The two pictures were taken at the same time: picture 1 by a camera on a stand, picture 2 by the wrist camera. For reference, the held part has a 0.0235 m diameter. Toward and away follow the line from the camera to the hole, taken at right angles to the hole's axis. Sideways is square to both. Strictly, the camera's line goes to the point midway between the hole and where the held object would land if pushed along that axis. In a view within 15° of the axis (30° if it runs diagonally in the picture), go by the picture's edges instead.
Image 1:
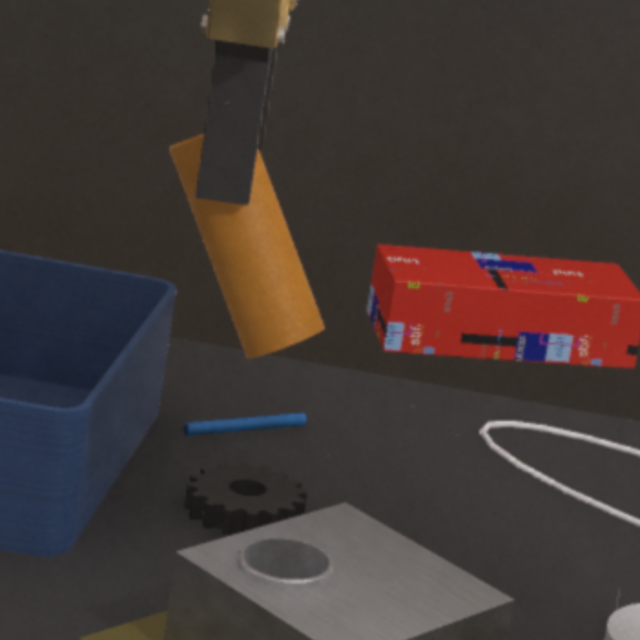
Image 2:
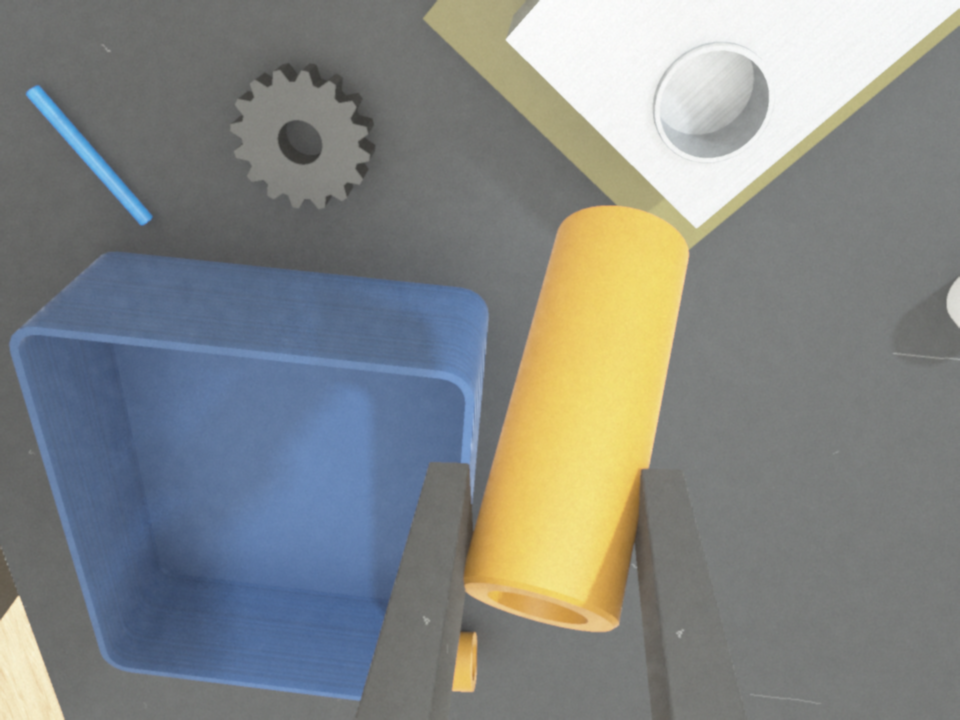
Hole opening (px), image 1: [286, 558]
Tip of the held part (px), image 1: [285, 342]
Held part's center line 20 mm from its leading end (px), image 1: [261, 277]
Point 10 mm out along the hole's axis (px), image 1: [291, 525]
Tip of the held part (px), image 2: [621, 248]
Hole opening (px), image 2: [713, 106]
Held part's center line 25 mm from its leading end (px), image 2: [592, 370]
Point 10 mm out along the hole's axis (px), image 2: [721, 119]
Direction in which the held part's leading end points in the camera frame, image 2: [0.26, -0.87, 0.43]
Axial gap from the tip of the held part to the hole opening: 54.4 mm
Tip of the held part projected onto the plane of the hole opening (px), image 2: [607, 149]
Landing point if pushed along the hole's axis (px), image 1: [258, 518]

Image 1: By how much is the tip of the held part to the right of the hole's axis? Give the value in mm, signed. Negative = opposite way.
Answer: -9.5

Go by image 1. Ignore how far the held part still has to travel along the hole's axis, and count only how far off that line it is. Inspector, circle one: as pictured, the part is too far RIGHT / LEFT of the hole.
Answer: Left

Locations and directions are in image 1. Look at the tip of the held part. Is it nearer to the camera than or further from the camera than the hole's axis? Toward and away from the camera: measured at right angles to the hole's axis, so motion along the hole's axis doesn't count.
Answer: Further

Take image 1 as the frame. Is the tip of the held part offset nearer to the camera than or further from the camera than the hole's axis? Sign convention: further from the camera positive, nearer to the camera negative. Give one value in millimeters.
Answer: +23.3

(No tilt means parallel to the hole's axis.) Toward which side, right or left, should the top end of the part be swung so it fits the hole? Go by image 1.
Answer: right

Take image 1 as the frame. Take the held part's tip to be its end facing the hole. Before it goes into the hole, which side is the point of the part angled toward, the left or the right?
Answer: It's angled toward the right.

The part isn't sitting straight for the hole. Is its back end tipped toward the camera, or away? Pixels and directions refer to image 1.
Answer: Away

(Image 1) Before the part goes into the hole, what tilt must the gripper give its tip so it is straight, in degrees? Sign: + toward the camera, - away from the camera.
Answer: -14°

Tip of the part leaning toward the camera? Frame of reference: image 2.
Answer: Yes

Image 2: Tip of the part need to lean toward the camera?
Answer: No

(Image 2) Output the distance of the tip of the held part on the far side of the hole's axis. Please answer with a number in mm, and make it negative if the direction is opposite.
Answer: +0.5
